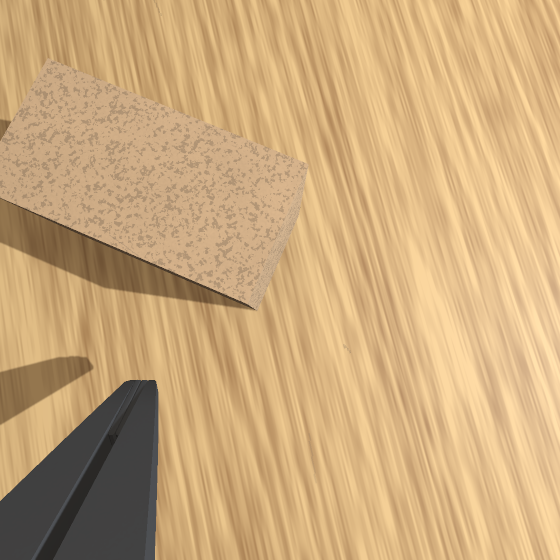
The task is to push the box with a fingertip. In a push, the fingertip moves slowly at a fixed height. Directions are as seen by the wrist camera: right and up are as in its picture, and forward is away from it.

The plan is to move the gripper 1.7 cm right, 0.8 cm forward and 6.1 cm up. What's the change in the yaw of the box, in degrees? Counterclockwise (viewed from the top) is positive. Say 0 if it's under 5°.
22
